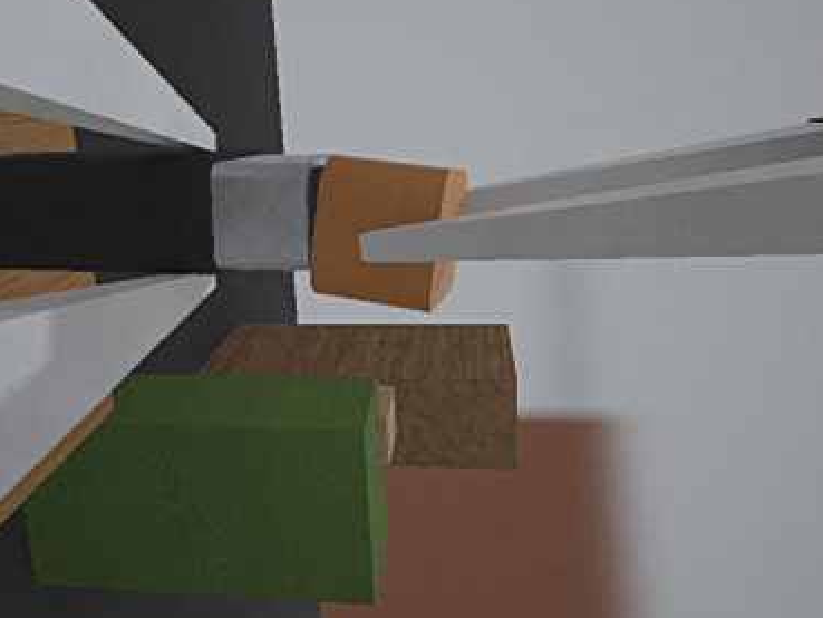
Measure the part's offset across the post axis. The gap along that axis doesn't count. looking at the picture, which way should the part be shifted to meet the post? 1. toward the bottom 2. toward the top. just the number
2
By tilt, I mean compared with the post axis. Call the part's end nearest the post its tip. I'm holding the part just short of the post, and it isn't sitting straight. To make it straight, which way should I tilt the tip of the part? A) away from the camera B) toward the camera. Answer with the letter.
B
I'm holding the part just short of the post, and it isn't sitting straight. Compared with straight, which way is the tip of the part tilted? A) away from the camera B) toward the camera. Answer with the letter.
A
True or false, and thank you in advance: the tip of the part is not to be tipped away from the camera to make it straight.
True
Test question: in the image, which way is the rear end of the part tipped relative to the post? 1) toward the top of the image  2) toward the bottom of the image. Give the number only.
2
